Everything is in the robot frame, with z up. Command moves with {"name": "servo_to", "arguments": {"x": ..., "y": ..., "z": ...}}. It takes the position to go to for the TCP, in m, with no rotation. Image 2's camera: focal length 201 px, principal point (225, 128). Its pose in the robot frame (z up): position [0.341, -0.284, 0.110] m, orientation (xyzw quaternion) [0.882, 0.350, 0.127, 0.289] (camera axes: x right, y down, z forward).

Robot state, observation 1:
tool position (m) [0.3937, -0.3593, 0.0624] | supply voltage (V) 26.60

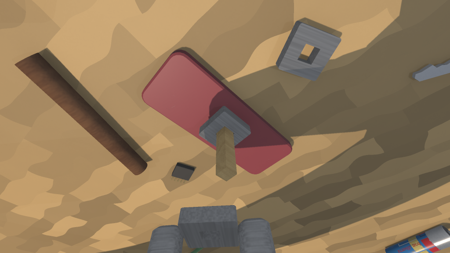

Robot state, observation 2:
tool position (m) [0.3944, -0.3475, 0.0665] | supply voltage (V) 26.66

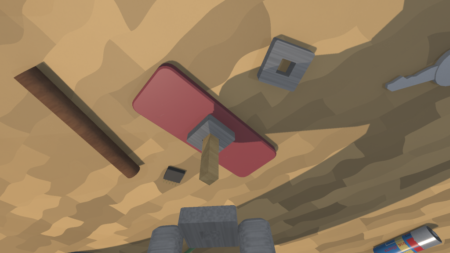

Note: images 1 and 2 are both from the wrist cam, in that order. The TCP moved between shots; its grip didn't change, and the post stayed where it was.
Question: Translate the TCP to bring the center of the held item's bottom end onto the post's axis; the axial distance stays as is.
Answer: {"name": "servo_to", "arguments": {"x": 0.3917, "y": -0.3474, "z": 0.0665}}
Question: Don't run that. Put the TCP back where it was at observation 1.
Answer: {"name": "servo_to", "arguments": {"x": 0.3937, "y": -0.3593, "z": 0.0624}}
